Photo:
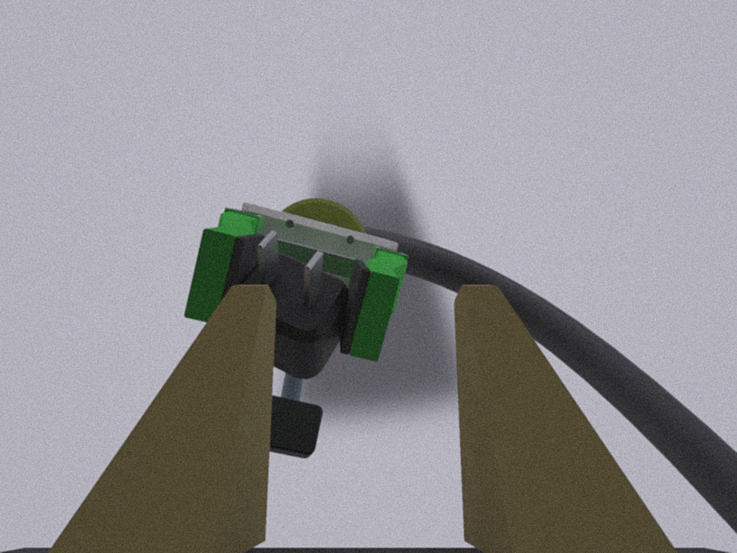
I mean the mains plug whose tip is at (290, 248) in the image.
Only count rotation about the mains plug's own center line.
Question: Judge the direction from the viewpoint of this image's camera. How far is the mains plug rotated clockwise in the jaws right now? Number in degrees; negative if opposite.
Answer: 18

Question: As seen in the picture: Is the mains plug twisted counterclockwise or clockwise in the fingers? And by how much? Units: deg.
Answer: Clockwise, 18 deg

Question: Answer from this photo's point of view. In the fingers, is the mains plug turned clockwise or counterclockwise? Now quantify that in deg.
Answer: Clockwise, 18 deg
